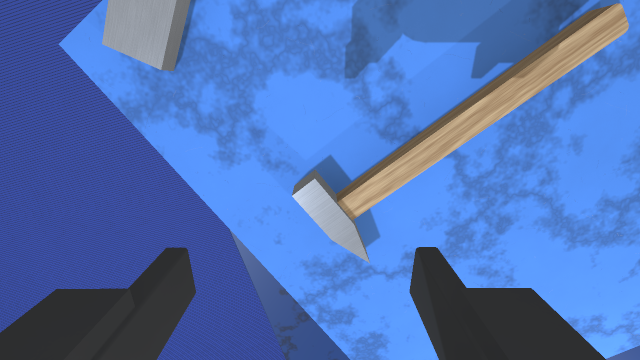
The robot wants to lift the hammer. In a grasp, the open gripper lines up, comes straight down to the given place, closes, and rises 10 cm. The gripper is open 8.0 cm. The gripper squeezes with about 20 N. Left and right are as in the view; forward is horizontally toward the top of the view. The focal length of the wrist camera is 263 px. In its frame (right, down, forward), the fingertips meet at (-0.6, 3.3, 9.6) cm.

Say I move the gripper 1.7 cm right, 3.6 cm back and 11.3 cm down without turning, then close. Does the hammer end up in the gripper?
Yes.

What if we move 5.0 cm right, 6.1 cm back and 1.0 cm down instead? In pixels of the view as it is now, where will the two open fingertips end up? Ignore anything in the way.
(326, 359) and (491, 359)

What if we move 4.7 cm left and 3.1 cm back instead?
(90, 332) and (288, 332)
